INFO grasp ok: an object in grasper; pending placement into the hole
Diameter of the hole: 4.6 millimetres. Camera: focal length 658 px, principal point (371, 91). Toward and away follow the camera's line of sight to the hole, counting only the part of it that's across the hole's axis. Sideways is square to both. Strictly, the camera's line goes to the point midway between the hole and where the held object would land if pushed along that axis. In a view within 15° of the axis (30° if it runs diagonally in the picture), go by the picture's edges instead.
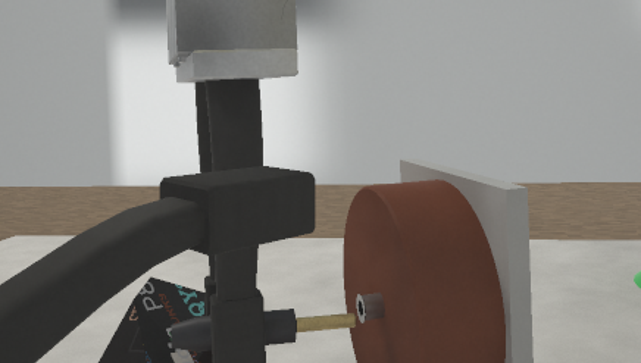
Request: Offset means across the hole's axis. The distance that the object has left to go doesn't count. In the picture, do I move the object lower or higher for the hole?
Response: Move it higher in the picture.
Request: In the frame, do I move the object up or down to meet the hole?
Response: up
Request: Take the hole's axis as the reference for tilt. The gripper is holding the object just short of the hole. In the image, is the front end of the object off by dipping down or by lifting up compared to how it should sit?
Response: down
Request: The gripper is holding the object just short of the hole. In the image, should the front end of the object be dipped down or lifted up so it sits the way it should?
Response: up
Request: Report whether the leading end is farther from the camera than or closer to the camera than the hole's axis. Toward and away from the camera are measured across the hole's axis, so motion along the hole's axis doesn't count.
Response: Closer
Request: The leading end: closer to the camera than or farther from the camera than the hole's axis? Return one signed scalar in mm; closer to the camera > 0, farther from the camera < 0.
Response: +5.9
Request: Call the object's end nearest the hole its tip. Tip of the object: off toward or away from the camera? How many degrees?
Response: Toward, 3°
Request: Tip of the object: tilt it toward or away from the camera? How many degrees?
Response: Away, 3°
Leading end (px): (355, 319)
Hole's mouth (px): (360, 308)
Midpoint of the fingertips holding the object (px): (234, 350)
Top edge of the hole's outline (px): (359, 300)
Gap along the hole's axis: 3.7 mm
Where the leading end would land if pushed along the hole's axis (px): (367, 318)
